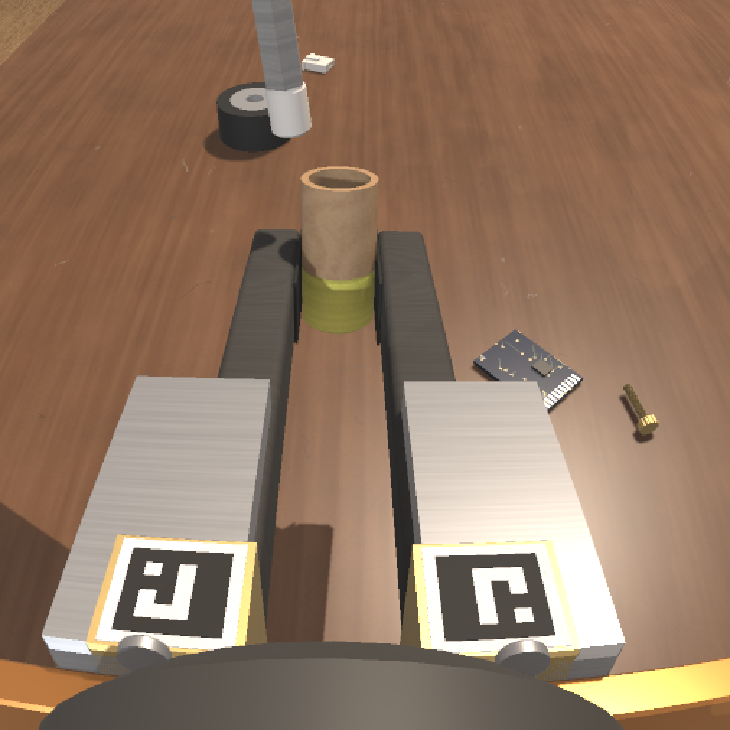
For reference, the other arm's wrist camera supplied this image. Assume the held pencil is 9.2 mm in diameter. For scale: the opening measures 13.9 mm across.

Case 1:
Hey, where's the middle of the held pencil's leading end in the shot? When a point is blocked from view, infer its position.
(292,131)
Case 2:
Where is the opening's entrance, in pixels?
(339,178)
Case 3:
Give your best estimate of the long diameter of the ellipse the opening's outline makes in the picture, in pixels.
62 px
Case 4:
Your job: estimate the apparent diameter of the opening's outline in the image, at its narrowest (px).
20 px
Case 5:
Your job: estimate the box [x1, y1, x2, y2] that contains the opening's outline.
[308, 168, 370, 188]
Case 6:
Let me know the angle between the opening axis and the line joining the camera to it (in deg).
71 deg
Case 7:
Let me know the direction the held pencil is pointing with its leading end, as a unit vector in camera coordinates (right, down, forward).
[0.10, 0.77, 0.63]
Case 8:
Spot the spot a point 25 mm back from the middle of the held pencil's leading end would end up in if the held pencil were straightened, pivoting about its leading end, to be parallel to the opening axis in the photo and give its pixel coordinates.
(291,23)
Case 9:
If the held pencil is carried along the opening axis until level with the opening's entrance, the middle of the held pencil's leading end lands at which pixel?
(292,166)
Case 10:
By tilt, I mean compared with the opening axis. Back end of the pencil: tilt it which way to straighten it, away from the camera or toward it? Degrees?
Away from the camera, 11°
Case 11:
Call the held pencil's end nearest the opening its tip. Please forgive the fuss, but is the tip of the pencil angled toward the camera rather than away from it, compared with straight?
No
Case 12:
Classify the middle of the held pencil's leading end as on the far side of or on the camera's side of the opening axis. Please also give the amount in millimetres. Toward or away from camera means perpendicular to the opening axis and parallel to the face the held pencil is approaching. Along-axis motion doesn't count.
far side, 8.3 mm
